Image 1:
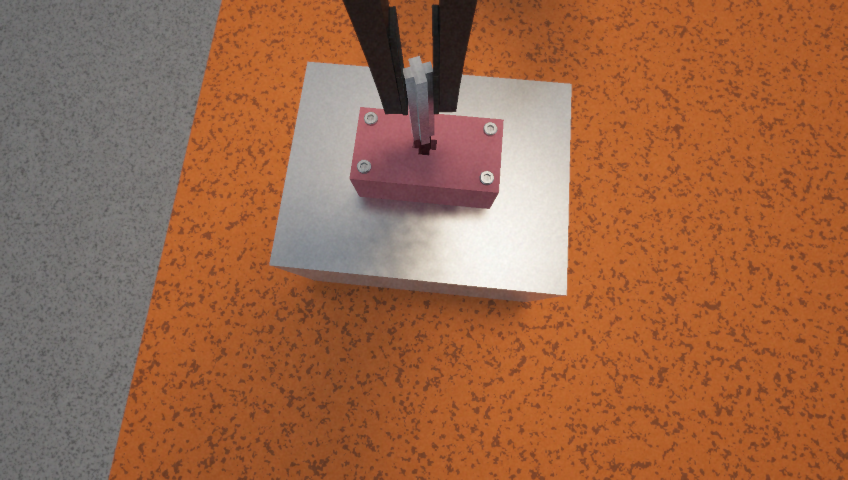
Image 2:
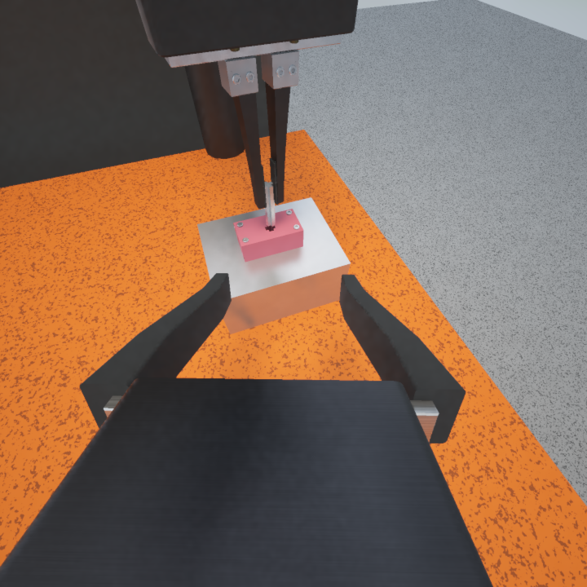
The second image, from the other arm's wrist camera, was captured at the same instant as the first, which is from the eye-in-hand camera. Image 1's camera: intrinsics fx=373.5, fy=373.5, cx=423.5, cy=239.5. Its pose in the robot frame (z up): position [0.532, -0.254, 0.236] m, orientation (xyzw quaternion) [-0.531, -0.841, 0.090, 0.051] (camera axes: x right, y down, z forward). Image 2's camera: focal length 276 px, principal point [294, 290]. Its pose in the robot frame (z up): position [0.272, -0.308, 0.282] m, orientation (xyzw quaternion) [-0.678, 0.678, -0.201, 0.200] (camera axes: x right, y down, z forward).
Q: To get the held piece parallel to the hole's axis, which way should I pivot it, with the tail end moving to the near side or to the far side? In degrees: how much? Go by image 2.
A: 2° to the near side

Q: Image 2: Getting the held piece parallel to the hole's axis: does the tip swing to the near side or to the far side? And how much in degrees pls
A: 2° to the far side

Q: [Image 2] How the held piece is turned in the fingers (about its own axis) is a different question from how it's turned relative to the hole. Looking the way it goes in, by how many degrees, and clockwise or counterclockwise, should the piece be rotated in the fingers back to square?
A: It should be rotated 14° clockwise back to square.

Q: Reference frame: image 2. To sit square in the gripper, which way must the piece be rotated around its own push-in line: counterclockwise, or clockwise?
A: It must be rotated clockwise, by 14 degrees.

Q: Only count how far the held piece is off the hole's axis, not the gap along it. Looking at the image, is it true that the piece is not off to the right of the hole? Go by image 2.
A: No

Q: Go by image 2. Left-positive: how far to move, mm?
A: 1.0 mm

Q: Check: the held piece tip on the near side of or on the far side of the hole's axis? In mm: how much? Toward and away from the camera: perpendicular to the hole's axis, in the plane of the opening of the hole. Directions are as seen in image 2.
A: 0.9 mm to the near side

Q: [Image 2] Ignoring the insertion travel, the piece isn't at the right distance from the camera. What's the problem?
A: It's too close to the camera.

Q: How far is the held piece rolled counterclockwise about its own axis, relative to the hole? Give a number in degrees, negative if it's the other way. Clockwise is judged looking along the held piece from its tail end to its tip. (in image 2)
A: +21

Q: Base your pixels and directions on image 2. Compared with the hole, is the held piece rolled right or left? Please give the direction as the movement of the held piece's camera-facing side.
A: Right

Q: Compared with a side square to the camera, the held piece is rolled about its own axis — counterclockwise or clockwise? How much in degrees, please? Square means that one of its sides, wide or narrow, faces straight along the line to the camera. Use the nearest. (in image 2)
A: Can't tell exactly from this view: somewhere between 5° counterclockwise and 42° counterclockwise. I'd look again from closer, or from another side.

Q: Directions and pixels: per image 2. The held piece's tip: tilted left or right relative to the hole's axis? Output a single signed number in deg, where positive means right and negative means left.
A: -1
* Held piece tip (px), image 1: [423, 134]
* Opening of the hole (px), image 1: [424, 143]
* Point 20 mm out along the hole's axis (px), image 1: [424, 118]
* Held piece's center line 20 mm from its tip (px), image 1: [420, 108]
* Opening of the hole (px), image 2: [270, 227]
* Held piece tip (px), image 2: [270, 223]
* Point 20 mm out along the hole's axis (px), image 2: [268, 211]
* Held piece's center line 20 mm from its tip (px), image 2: [269, 205]
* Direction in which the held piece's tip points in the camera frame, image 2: [-0.01, 0.58, 0.82]
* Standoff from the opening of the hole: 6.1 mm
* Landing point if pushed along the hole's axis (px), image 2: [271, 228]
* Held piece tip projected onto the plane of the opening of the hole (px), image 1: [423, 141]

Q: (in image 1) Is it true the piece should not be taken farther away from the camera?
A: Yes
